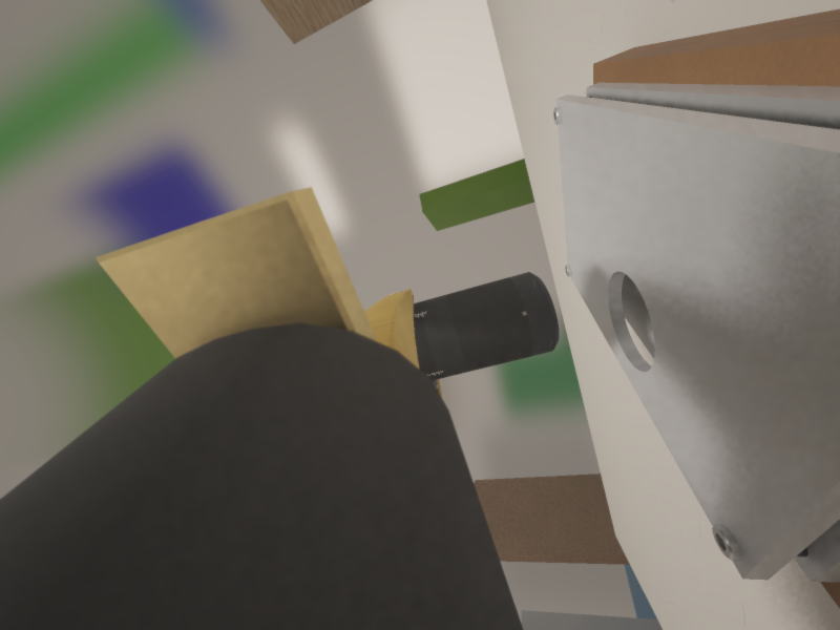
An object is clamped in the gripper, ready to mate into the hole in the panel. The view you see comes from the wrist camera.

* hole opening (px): [628, 320]
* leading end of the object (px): [543, 310]
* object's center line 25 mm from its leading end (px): [482, 326]
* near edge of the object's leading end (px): [554, 306]
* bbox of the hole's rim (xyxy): [608, 271, 654, 371]
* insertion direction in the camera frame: [0.94, -0.21, -0.28]
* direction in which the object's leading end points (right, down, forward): [0.96, -0.26, -0.11]
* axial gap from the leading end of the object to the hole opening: 0.0247 m
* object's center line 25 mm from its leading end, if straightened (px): [481, 322]
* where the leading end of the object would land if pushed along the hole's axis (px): [612, 296]

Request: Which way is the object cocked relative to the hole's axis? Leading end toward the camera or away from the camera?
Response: away

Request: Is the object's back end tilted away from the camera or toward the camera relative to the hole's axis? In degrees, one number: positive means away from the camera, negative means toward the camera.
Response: -9

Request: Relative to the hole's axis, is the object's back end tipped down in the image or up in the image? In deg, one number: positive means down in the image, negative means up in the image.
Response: +4

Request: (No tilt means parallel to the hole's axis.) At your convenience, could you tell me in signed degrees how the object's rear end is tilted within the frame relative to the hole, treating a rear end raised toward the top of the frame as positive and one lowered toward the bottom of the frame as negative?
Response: -4°

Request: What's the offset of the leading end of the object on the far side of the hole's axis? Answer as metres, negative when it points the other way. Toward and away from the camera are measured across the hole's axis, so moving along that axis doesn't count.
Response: +0.0091
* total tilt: 10°
